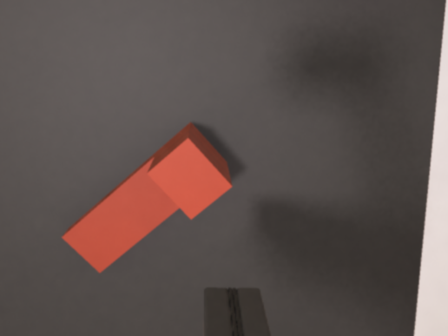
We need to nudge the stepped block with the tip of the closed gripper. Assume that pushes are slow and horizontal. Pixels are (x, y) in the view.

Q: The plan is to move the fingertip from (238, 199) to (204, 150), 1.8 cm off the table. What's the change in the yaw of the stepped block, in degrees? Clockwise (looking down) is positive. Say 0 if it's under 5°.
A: -30
